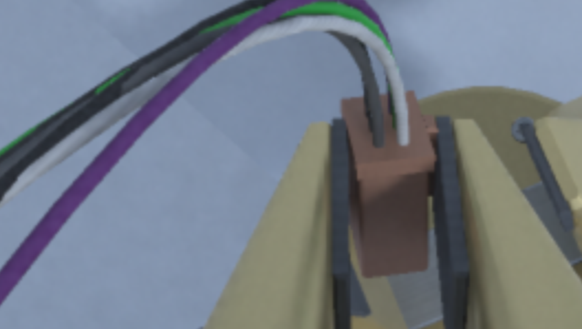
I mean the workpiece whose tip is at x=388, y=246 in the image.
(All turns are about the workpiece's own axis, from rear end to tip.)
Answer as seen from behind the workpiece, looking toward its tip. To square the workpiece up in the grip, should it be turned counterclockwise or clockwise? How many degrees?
8° clockwise

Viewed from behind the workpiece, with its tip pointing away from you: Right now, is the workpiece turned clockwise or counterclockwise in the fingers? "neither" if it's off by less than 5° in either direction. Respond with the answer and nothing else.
Counterclockwise

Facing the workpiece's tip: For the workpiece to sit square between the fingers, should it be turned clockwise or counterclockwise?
Counterclockwise
